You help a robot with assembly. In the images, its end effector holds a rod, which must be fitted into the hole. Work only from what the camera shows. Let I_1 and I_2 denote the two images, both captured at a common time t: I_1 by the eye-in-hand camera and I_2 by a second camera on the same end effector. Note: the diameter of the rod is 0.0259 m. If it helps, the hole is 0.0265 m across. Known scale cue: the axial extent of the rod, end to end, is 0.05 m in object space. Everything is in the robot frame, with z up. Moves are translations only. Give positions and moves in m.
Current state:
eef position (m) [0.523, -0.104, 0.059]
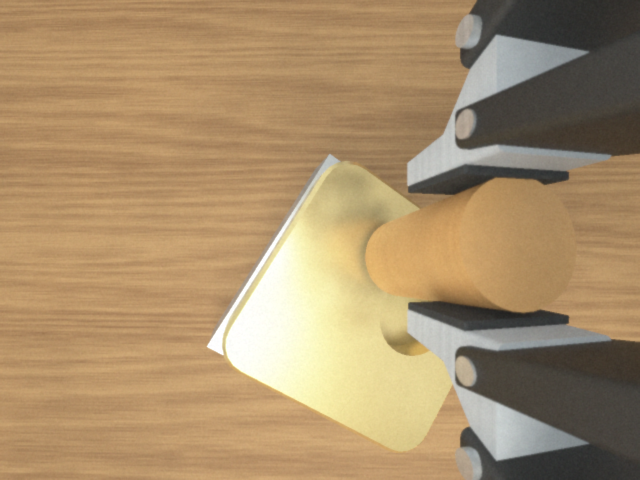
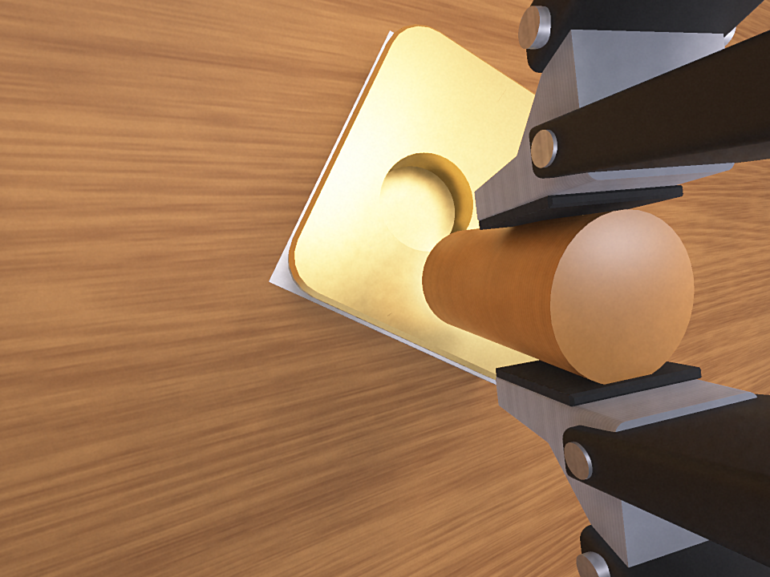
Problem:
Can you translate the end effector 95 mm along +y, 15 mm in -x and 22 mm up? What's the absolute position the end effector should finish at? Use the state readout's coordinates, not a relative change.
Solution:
[0.508, -0.009, 0.081]
